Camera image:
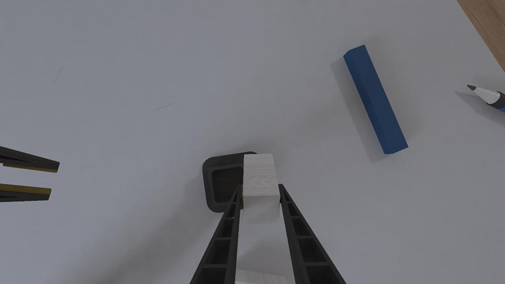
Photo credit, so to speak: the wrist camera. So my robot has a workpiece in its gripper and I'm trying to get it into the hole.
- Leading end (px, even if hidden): [258, 166]
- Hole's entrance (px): [229, 184]
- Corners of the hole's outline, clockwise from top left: [210, 170], [243, 165], [247, 198], [215, 203]
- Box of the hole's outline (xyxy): [210, 165, 247, 203]
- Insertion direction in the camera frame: [-0.06, 0.08, 1.00]
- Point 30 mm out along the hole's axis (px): [227, 188]
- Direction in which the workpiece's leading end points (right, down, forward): [-0.03, -0.42, 0.91]
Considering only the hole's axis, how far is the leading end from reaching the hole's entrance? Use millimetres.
Unclear when looking along the axis: about 7 to 31 mm. A side view would help.
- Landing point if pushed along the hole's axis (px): [257, 165]
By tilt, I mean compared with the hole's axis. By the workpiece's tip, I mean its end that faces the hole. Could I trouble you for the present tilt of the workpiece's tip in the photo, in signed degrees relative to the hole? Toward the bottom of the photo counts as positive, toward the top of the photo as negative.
-29°
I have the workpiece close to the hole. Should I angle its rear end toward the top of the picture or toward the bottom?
Top
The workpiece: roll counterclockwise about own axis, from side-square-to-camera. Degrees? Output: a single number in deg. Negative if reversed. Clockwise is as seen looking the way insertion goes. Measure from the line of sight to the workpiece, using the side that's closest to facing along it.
-3
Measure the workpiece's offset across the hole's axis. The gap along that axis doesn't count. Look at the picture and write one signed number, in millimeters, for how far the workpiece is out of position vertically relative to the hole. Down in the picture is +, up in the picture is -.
-17 mm
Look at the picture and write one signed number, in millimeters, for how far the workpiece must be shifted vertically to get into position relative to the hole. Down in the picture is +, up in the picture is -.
+17 mm
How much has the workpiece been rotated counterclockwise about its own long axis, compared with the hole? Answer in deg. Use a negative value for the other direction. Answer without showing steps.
-7
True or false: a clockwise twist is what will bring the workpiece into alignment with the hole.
False
